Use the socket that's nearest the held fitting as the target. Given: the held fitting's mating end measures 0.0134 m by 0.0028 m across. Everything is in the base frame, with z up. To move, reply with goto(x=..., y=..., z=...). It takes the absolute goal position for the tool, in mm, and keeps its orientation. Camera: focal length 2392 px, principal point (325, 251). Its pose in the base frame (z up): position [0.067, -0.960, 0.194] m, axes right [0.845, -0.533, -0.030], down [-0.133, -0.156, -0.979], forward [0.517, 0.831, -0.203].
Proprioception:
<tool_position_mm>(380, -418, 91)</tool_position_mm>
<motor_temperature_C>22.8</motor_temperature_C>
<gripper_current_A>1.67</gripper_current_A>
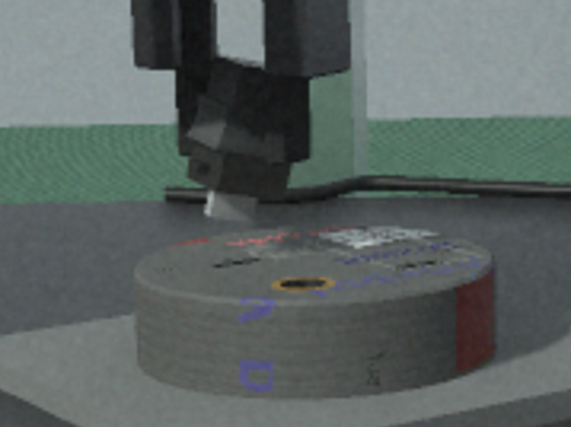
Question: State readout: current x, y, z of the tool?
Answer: (380, -418, 91)

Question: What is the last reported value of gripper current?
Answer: 1.67 A
